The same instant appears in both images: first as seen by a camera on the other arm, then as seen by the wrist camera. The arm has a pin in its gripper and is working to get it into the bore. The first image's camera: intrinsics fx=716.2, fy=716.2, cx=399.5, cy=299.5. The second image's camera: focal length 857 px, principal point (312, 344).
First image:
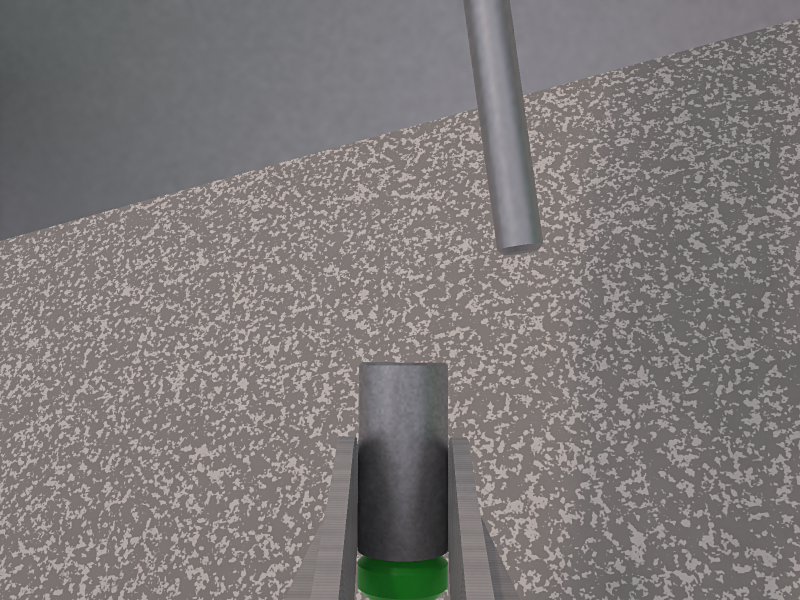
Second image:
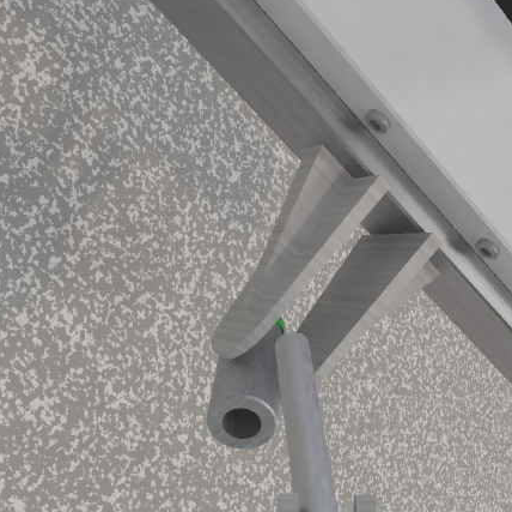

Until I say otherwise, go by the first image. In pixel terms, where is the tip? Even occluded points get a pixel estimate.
(520, 252)
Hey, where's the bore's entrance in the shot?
(403, 362)
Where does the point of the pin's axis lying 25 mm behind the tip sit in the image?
(490, 29)
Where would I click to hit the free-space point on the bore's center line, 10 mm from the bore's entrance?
(403, 292)
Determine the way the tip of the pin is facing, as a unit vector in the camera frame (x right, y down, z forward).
[0.13, 0.99, -0.03]
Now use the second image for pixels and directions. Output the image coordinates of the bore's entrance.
(241, 423)
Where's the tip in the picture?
(291, 343)
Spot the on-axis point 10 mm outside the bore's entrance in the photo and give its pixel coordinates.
(236, 462)
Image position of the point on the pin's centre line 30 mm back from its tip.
(314, 495)
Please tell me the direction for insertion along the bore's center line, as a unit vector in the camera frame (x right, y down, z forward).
[0.02, -0.57, 0.82]
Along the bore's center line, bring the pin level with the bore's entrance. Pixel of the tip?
(294, 300)
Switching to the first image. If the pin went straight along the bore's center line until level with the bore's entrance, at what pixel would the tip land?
(521, 363)
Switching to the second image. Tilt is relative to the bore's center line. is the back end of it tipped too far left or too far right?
right
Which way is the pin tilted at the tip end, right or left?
Left
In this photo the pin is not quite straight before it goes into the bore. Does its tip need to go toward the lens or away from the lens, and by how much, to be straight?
Away from the lens, 2.8°
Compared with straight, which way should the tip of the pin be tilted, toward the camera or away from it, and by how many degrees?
Away from the camera, 2.8°
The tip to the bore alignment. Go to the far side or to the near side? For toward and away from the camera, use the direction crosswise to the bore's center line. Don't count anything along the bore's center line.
Far side
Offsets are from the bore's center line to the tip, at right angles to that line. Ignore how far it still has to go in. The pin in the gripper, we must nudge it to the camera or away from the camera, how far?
Away from the camera, 26.8 mm.
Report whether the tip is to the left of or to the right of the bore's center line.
Right
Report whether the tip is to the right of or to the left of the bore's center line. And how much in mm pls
Right, 6.6 mm
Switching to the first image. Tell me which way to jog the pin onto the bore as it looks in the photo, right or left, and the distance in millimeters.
Left, 14.6 millimeters
